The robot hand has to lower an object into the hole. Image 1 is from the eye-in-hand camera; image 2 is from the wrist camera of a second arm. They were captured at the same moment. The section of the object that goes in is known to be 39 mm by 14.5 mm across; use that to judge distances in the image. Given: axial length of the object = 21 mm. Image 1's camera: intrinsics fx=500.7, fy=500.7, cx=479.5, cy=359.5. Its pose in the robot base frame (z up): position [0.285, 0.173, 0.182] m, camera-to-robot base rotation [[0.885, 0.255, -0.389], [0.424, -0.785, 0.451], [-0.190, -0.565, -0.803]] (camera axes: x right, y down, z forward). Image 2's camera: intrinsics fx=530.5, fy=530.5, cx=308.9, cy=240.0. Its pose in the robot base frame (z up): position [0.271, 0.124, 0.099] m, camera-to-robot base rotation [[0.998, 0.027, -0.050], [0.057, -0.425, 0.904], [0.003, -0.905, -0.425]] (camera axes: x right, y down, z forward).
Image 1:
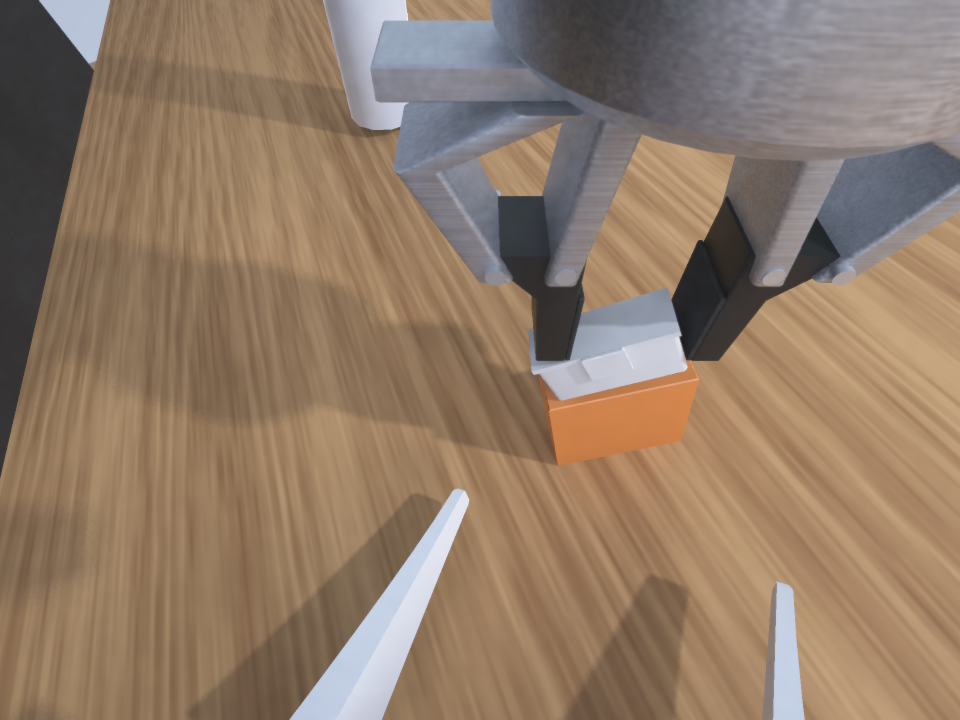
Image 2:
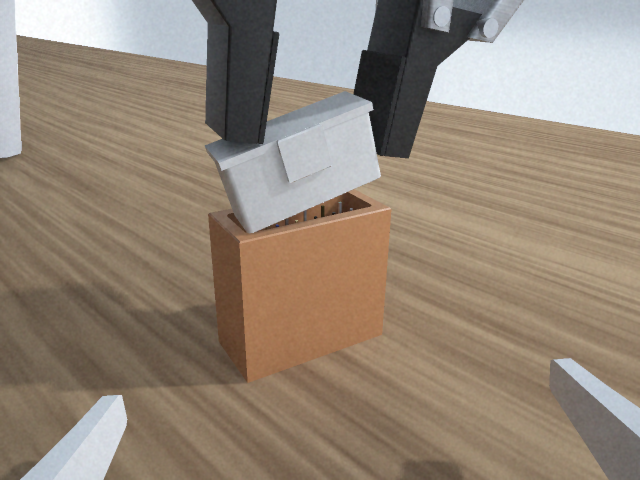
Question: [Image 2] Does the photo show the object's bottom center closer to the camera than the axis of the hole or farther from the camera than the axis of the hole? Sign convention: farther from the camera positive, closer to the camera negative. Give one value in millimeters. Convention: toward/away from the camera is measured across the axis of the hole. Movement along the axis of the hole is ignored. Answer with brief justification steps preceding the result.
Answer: Image 2: bottom at (307, 195), hole at (300, 210)
Image 1: bottom at (616, 366), hole at (613, 366)
Let g be the gap along the axis, d the offset away from image 2's camera, and s the offset to the right in image 2
s ≈ 1.7 mm
In image 2 it looks 3.8 mm out along the axis: 0.93 g + 0.37 d = 3.8
In image 1 it looks -0.1 mm out along the axis: 0.55 g + 0.82 d - 0.16 s = -0.1
Solving: g = 5.5 mm, d = -3.5 mm
=> -3.5
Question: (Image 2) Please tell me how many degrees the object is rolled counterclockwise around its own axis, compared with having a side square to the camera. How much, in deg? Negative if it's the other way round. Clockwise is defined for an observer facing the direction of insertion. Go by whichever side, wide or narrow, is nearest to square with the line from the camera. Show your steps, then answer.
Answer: Across its bottom, its midline runs from (240, 224) to (369, 168)
Square to the camera, that would run from (237, 215) to (377, 176)
So it's rolled about 16° counterclockwise
=> +16
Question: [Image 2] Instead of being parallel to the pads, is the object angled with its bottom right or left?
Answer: right
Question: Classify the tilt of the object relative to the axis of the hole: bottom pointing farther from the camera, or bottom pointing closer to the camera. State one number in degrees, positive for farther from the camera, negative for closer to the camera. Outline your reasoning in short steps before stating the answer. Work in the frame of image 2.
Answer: If it were straight, the object would be seen about 70° from end-on
It's seen about 63° from end-on
Its top leans 70 - 63 = 7° closer to the camera, so its bottom points farther from the camera
=> +7
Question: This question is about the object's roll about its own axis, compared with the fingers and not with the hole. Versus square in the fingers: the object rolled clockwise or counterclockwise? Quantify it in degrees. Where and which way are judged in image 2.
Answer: counterclockwise, 1 degree
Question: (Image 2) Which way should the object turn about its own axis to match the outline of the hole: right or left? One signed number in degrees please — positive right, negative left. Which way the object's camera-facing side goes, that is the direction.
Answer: +7
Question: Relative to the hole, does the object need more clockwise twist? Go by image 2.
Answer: No.
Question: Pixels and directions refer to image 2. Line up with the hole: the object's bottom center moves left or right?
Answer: left
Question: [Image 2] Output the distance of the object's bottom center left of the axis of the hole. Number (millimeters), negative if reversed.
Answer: -1.7
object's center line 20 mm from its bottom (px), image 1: (598, 331)
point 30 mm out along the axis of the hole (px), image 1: (615, 305)
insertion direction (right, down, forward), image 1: [0.19, 0.56, 0.80]
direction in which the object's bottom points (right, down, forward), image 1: [0.45, 0.49, 0.74]
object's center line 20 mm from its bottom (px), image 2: (287, 126)
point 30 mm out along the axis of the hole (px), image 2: (300, 101)
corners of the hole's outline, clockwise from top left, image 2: (224, 214), (345, 190), (373, 205), (246, 234)
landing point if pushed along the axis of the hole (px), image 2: (307, 214)
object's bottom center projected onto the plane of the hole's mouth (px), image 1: (616, 376)
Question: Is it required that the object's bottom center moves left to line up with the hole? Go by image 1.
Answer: yes
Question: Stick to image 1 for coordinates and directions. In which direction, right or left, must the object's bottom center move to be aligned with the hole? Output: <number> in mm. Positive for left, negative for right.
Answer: +1.0
